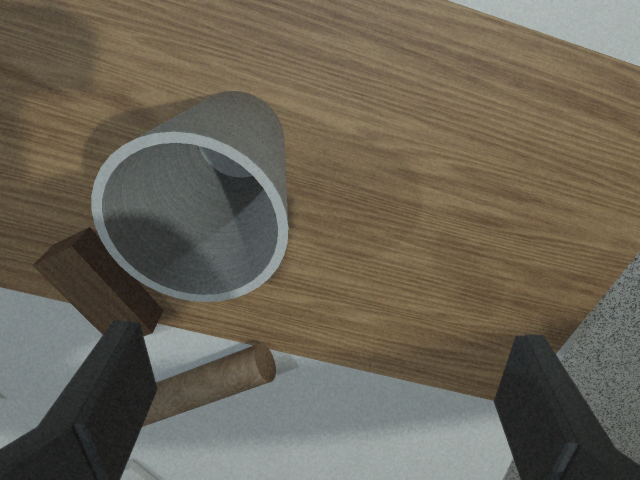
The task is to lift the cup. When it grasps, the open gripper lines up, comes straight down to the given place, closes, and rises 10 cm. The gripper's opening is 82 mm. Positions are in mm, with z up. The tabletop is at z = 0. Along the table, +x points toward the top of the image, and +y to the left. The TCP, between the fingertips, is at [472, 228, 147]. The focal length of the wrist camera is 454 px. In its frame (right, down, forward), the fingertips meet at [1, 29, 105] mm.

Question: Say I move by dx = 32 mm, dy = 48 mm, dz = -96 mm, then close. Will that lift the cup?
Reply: No.

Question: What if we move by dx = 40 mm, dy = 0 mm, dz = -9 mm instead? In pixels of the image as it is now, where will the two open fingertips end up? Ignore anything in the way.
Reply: [126, 182] and [532, 193]

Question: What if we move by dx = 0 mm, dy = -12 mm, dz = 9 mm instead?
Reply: [189, 390] and [573, 405]

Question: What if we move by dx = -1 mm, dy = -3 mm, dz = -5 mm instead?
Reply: [168, 345] and [506, 357]
